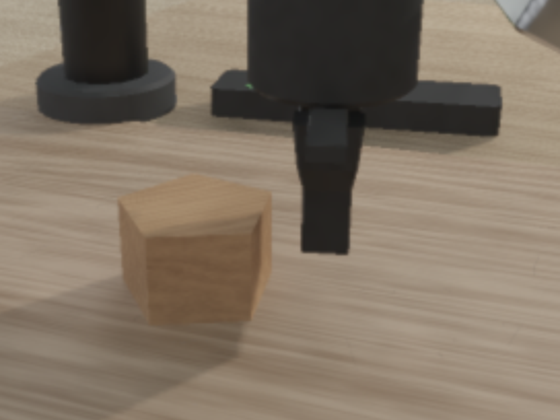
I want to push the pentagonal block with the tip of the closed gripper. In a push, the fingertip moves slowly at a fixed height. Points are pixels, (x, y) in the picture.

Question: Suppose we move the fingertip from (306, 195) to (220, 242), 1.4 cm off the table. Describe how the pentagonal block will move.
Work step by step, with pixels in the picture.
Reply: In the picture, it goes mostly left.
The center of mass is at (196, 247). Projected to the push's height, it's at (197, 256).
The push's line passes through the center of mass.
Pushing left, through the center of mass, slides it with almost no turn.
Answer: It slides along with almost no turn.
